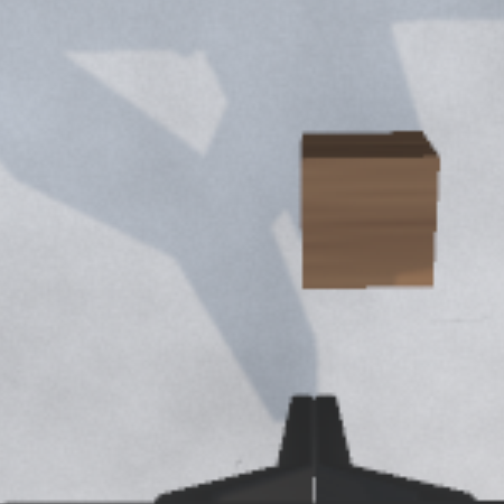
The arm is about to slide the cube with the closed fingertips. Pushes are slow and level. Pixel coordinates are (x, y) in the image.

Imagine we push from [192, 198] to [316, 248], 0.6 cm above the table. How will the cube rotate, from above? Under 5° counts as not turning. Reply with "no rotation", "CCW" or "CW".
CCW
